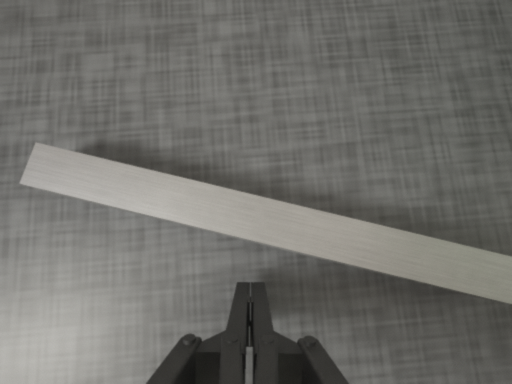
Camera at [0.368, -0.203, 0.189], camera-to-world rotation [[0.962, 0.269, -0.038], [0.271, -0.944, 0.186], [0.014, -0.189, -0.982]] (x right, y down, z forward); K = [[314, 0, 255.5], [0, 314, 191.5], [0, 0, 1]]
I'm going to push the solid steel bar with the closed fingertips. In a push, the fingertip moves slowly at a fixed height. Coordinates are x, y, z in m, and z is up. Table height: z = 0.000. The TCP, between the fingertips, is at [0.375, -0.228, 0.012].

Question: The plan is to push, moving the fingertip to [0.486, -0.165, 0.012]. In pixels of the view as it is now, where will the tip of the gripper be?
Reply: [470, 244]

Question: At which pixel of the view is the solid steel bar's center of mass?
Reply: [267, 223]

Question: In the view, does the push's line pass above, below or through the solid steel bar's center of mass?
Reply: Below it

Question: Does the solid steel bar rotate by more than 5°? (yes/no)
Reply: yes

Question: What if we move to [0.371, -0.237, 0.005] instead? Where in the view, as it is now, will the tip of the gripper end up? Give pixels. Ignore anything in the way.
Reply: [238, 313]
